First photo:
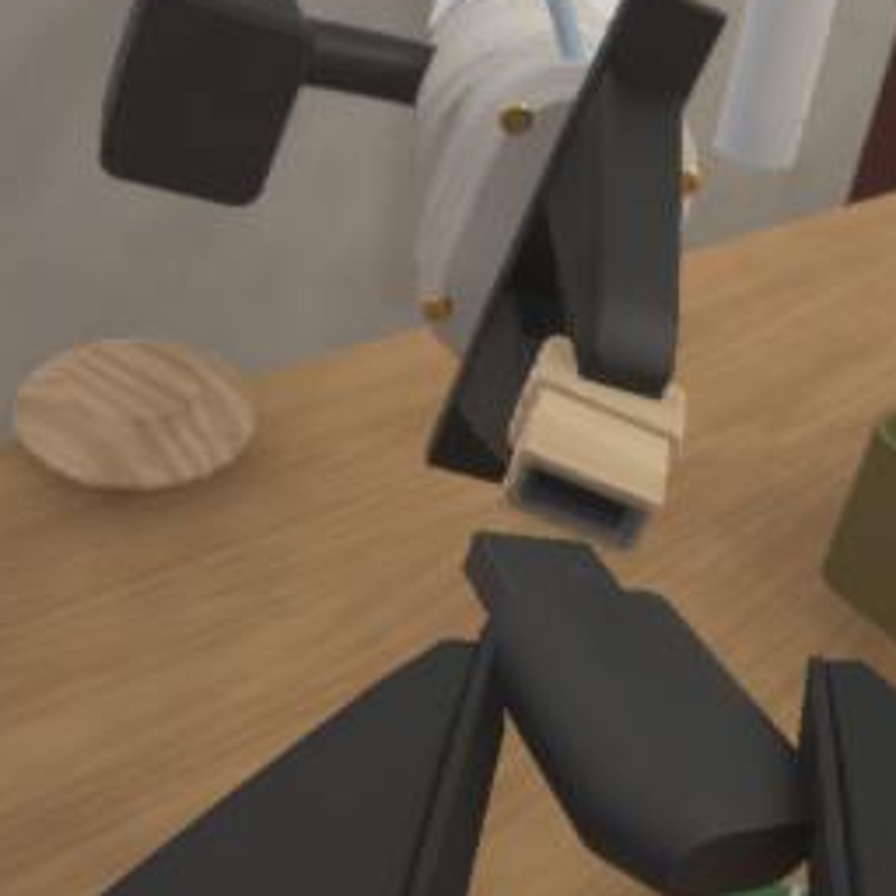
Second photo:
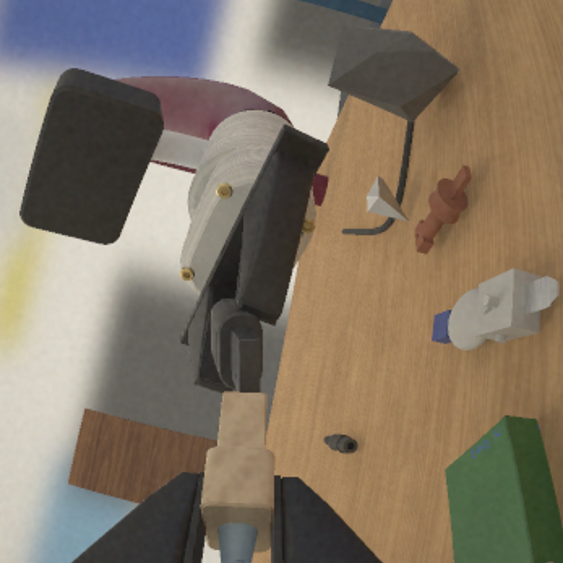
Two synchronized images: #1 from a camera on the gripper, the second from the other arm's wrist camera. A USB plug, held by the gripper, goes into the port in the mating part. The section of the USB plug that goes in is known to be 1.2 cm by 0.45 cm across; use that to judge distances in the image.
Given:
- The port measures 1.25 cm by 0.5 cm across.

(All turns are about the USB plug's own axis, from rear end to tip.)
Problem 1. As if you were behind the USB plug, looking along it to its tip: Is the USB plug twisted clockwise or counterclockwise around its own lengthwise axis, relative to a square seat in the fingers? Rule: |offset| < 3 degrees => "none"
clockwise

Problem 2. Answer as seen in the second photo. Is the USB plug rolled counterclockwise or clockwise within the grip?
counterclockwise

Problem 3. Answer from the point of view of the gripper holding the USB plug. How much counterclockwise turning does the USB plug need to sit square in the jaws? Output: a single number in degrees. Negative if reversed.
+22
